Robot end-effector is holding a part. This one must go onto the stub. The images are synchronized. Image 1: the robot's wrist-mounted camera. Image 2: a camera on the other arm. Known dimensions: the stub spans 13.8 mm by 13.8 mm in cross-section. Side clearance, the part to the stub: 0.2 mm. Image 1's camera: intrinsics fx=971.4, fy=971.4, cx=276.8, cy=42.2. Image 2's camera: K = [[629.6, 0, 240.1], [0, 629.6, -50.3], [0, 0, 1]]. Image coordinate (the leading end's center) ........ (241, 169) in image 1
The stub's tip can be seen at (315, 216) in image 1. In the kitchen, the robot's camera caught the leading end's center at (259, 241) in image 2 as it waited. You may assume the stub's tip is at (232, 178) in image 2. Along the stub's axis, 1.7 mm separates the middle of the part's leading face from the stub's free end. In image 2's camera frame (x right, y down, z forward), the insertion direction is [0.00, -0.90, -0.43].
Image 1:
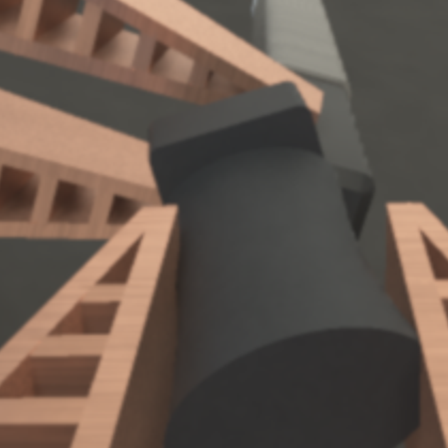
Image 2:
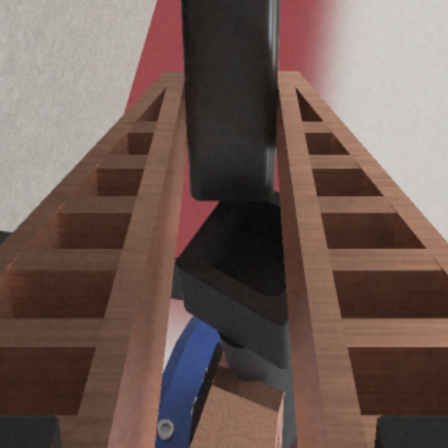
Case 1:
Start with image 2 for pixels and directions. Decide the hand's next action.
Swing the part's rear end 3 degrees to the left and 5 degrees nearer to the camera, pivoting on its leading end. Roll it 32 degrees clockwise, as seen from its rear end. Shift the part 4.5 mm to the left and 11.3 mm further from the camera. Then guide it straight on.
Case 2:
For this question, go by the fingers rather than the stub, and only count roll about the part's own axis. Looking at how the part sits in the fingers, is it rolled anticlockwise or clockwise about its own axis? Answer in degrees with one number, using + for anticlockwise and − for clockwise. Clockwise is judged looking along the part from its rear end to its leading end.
14
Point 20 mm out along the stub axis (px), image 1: (326, 291)
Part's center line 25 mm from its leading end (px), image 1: (262, 251)
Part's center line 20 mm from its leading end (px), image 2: (264, 314)
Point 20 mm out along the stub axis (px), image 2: (232, 259)
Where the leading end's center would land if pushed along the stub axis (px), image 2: (259, 233)
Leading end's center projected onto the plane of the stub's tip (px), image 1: (241, 164)
